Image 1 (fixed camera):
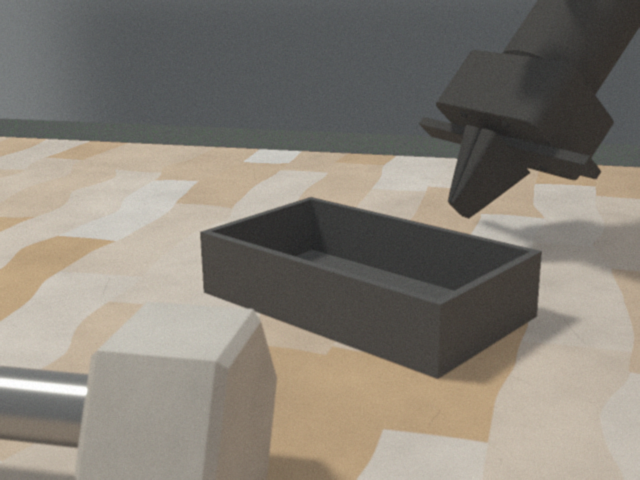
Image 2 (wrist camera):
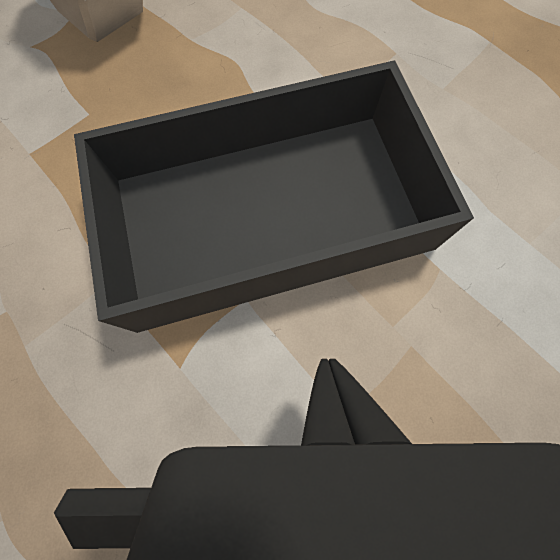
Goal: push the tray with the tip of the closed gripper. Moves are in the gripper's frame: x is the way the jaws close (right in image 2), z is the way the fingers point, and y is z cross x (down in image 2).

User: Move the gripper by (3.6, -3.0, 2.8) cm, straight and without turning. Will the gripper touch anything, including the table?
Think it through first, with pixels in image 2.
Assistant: Path of the gripper's tip: (326, 376) to (413, 267)
Height above the table: 3.0 cm to 3.0 cm
Nothing is in the way.
Answer: No

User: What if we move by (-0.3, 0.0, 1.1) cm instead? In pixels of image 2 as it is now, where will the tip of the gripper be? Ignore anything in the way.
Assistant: (315, 357)

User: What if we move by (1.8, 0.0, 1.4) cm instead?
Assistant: (366, 349)

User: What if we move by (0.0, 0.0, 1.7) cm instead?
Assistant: (321, 346)

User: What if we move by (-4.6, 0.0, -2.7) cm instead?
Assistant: (177, 444)

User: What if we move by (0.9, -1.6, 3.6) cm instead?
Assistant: (338, 290)
